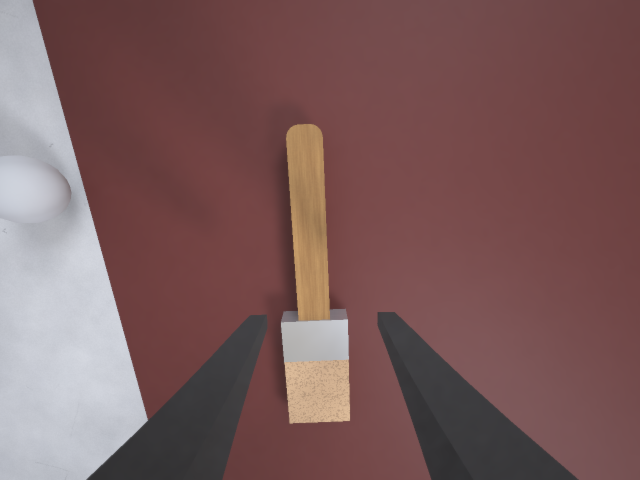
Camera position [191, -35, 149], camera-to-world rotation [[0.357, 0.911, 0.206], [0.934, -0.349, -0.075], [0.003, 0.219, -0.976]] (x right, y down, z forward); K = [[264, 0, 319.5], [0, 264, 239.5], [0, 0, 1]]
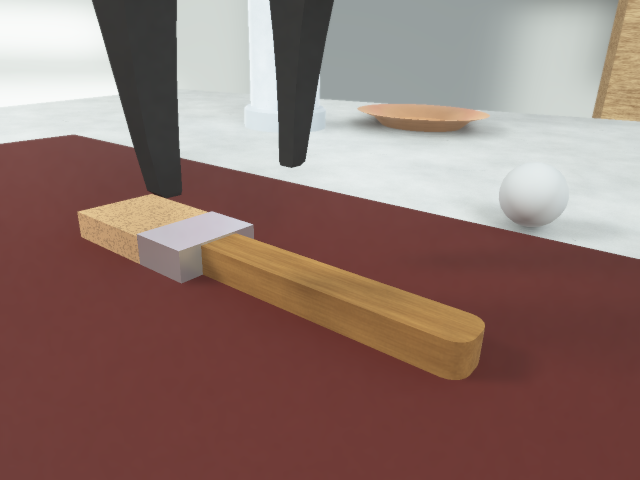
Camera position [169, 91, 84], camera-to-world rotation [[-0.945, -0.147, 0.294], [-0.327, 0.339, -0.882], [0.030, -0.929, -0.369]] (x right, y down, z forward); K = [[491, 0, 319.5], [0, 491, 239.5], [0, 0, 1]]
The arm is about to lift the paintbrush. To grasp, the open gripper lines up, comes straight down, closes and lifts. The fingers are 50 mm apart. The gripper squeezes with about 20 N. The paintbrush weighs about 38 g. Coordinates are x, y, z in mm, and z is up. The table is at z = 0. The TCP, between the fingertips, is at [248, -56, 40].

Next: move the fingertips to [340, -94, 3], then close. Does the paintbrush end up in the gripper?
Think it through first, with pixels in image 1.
Open fingertips: [279, 425] and [353, 423]
Their height above the table: 3 mm
Way in: clear.
Between the pads: nothing. They close 8 mm to the side of it.
Answer: No.
